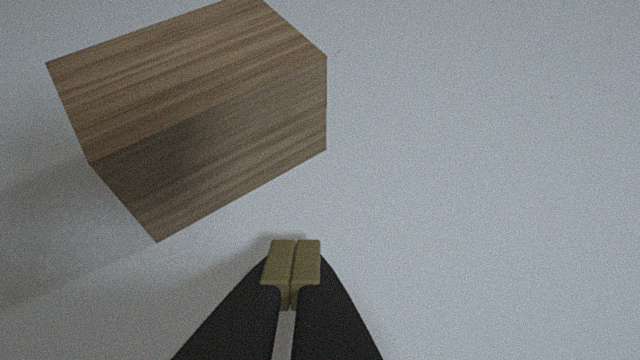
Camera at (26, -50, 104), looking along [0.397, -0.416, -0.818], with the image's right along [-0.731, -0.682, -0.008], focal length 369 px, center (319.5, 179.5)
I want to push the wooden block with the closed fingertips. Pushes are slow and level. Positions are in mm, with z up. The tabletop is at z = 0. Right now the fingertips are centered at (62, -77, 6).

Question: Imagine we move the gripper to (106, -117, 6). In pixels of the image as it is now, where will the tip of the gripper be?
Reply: (289, 105)

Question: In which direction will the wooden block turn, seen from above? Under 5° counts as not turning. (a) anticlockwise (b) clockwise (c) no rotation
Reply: a

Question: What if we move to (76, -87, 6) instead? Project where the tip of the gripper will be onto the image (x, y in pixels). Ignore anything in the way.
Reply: (288, 202)
